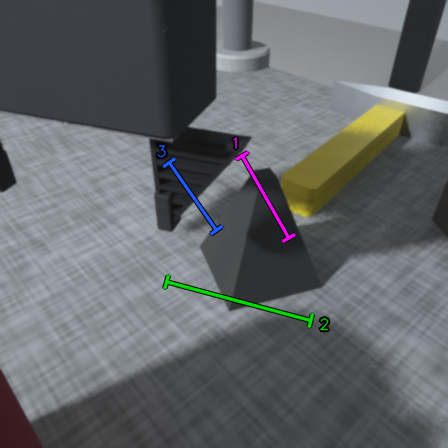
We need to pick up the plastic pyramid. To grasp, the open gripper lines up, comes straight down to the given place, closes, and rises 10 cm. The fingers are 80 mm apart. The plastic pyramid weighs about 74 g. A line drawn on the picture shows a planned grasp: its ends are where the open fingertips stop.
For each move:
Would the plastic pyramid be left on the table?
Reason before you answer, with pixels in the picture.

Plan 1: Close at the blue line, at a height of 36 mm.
Open fingertips: (169, 162) and (216, 230)
Way in: clear.
Between the pads: nothing. They close 9 mm to the side of it.
Answer: Yes
